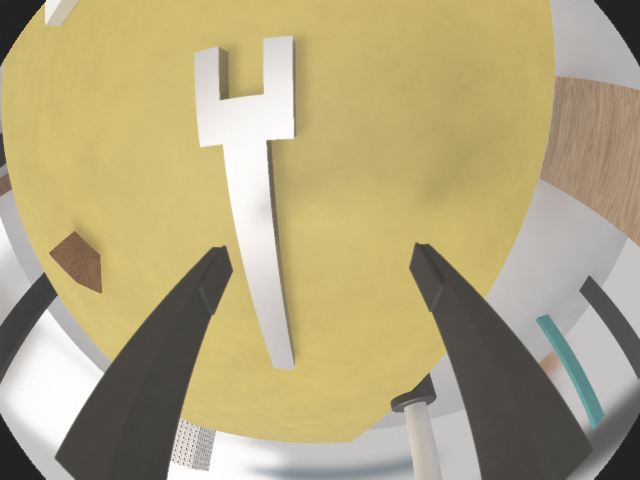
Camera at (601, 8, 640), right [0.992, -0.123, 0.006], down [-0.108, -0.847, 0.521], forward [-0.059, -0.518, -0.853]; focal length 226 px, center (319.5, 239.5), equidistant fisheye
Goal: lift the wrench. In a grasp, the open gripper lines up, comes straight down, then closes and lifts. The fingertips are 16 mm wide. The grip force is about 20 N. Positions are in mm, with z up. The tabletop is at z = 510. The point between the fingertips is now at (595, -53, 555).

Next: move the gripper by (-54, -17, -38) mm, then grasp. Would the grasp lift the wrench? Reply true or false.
true

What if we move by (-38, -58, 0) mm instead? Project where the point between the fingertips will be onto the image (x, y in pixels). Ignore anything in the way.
(273, 334)

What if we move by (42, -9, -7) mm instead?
(402, 254)
